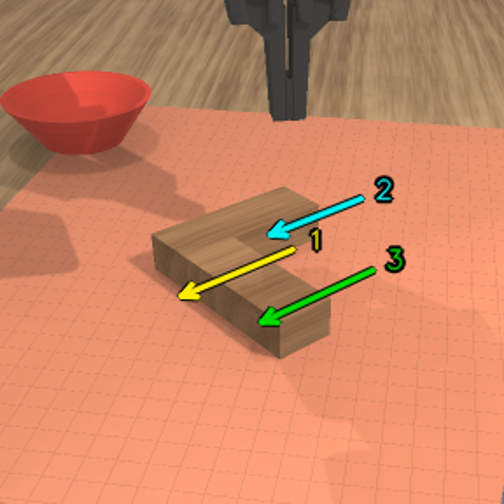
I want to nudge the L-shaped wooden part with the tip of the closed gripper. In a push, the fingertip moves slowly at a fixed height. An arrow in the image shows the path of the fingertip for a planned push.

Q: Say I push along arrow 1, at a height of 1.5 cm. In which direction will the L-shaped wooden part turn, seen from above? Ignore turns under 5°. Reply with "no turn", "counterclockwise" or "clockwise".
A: clockwise
